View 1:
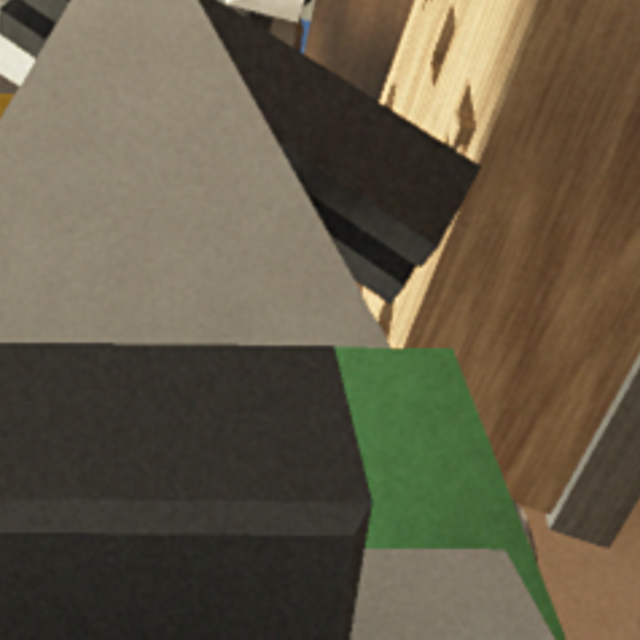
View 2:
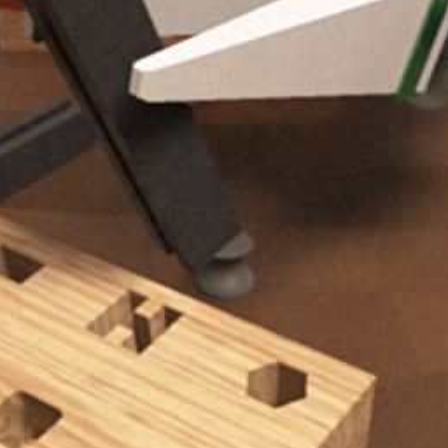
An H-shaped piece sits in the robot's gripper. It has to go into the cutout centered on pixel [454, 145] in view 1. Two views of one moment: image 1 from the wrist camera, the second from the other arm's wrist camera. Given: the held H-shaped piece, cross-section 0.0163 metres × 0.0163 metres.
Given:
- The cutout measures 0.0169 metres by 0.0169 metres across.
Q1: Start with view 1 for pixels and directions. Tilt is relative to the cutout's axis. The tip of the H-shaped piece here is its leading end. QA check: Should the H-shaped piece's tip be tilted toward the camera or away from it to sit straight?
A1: The tip should be tilted 8° away from the camera.
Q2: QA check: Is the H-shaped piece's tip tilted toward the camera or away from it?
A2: The tip is tilted 8° toward the camera.
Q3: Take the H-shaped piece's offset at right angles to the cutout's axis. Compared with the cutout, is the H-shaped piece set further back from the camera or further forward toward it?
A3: Further forward
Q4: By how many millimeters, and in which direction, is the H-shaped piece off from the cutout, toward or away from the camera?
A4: 25.3 mm toward the camera
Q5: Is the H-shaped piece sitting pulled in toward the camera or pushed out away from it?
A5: Pulled in toward the camera, 25.3 mm.
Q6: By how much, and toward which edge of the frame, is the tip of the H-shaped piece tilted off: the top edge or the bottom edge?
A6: 18° toward the bottom edge
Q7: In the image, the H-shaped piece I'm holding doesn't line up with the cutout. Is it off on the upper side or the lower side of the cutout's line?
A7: lower
